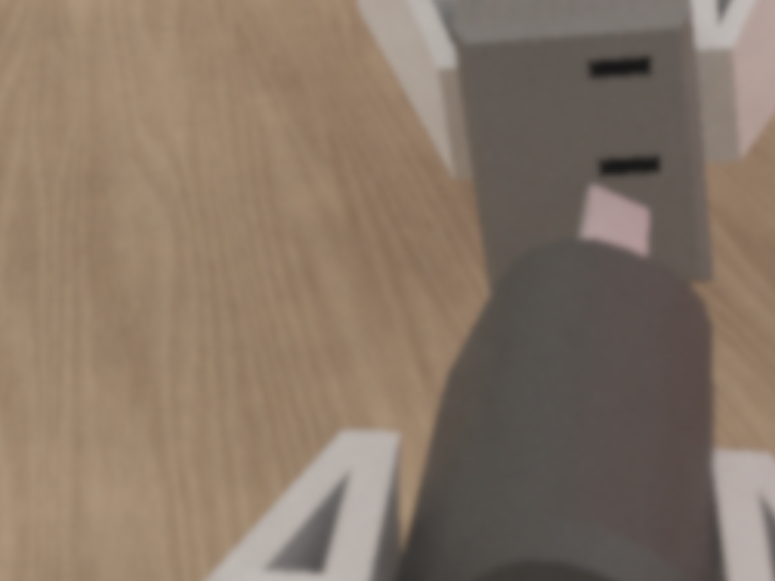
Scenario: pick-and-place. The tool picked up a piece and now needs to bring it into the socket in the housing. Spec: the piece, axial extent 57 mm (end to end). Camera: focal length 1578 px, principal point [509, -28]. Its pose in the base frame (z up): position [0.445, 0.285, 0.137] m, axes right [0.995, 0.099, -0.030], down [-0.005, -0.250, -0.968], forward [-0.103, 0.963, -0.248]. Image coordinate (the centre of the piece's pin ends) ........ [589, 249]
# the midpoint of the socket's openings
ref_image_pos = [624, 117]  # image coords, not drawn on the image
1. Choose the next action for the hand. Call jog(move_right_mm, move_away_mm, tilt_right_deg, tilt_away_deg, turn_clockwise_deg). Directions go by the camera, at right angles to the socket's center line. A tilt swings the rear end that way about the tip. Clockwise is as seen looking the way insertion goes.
jog(3.3, -2.5, 2, 1, -31)
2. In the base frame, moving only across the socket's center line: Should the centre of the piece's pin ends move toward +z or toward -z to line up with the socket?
+z
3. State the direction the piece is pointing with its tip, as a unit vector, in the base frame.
[0.02, 0.99, 0.13]
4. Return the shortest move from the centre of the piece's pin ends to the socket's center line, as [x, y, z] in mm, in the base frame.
[3.4, -0.3, 2.3]
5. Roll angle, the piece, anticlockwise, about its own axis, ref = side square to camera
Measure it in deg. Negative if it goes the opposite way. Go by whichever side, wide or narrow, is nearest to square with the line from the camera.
-19
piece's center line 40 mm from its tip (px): [556, 523]
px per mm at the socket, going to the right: 8.8
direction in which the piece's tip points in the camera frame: [0.11, -0.37, 0.92]
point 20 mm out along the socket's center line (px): [623, 208]
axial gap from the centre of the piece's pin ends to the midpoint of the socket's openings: 24 mm
